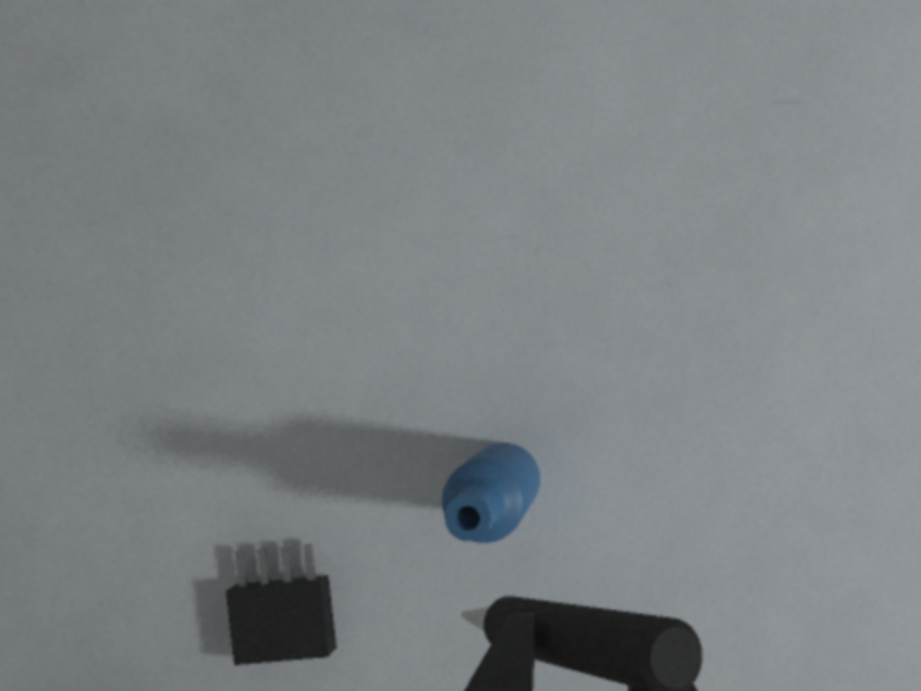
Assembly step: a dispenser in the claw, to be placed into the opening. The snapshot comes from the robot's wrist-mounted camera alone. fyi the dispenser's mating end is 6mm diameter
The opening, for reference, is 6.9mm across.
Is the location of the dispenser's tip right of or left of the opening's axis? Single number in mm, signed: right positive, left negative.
15
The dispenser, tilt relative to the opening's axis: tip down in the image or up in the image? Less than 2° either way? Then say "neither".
down
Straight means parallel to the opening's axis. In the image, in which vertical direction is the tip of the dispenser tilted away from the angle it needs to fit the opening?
Down
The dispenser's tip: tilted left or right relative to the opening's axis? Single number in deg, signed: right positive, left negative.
-30
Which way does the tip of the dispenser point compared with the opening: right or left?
Left
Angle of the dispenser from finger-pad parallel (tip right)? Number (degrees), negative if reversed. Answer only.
-26
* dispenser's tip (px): (463, 614)
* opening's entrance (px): (467, 518)
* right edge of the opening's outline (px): (480, 518)
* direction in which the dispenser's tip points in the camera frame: [-0.44, 0.18, 0.88]
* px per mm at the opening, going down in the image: 3.7
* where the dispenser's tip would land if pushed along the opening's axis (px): (523, 518)
